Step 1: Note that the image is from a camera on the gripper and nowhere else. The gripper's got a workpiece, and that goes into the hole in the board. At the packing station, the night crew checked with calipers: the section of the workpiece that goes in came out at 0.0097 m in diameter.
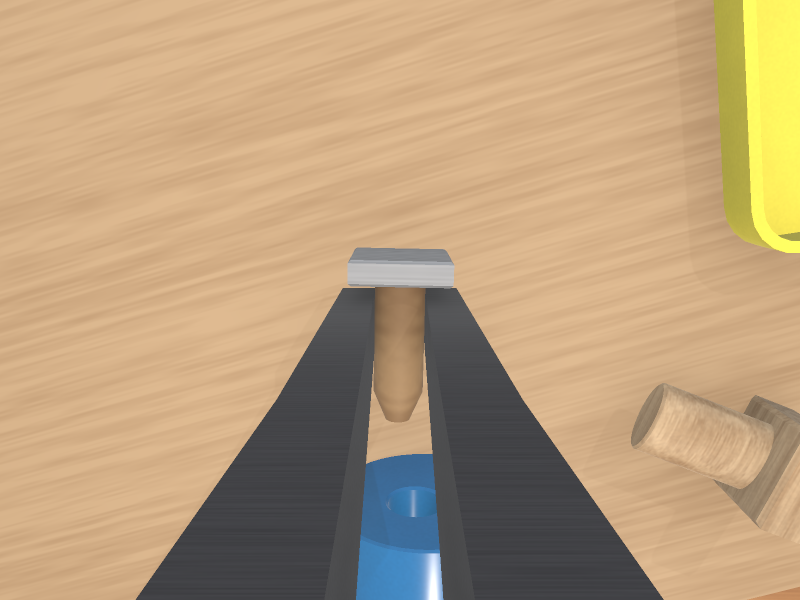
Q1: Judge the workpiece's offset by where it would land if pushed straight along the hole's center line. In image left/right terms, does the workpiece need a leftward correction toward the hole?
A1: No
